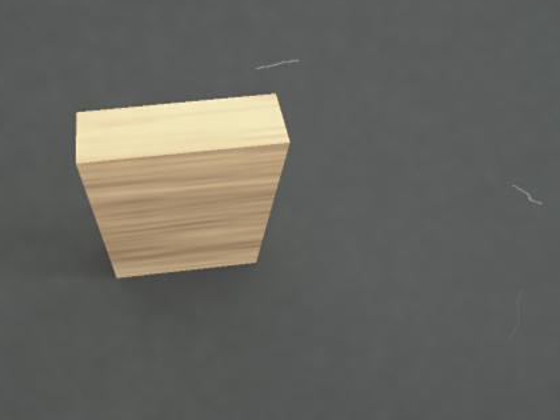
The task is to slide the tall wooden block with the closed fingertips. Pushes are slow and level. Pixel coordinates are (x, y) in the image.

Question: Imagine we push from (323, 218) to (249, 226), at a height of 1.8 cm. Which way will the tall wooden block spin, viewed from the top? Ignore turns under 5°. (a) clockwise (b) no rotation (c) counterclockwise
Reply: b
